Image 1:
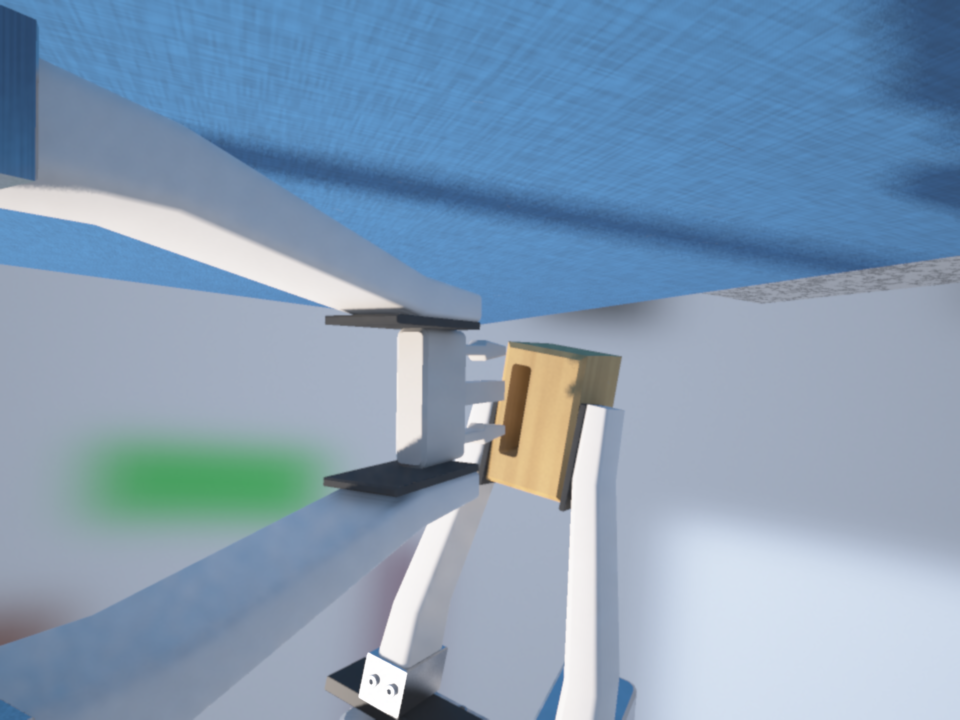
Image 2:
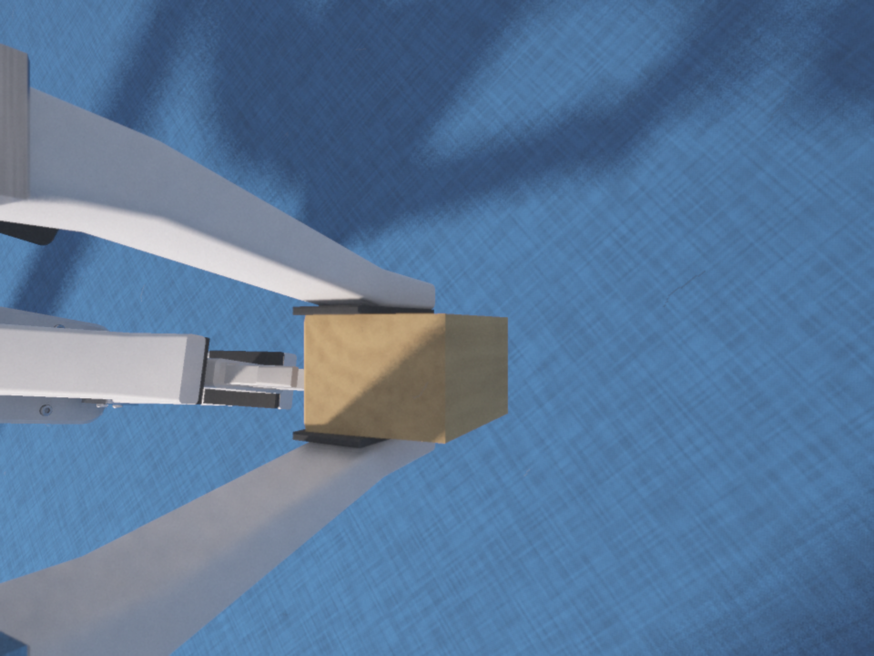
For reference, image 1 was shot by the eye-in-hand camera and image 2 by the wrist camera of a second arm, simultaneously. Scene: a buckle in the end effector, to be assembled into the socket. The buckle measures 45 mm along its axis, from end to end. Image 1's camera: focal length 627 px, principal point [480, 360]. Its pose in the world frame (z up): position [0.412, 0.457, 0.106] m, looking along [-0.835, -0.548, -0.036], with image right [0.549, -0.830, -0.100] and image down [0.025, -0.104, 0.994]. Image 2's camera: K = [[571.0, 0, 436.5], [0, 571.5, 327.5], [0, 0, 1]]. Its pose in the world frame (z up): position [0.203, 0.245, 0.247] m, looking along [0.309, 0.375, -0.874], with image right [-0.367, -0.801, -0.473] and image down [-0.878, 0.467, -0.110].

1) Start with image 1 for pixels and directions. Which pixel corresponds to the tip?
[496, 390]
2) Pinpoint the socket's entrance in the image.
[514, 410]
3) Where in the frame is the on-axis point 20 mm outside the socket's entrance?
[485, 415]
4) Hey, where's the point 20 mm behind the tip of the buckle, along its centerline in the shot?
[462, 393]
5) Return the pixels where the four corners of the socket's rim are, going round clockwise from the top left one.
[512, 362], [532, 366], [516, 458], [497, 453]
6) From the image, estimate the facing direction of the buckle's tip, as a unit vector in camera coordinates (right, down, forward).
[0.49, 0.00, 0.87]
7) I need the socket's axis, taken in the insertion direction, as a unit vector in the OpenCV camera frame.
[0.49, 0.00, 0.87]
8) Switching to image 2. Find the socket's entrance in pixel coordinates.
[355, 390]
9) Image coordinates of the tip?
[318, 380]
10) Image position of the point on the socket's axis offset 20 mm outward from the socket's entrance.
[298, 387]
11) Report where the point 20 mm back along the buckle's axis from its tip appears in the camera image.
[266, 377]
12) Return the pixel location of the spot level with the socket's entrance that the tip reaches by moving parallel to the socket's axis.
[370, 382]
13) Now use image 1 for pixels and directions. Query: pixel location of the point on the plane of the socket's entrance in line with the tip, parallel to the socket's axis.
[523, 387]
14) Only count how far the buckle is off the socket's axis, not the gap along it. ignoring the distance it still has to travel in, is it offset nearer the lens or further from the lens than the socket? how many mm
nearer the lens, 4.1 mm
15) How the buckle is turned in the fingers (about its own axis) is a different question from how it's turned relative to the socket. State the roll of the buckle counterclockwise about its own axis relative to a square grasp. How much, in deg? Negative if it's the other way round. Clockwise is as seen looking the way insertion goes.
0
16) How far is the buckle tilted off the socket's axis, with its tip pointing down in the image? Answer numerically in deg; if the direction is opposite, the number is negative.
0
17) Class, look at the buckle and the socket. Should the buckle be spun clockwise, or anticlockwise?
clockwise
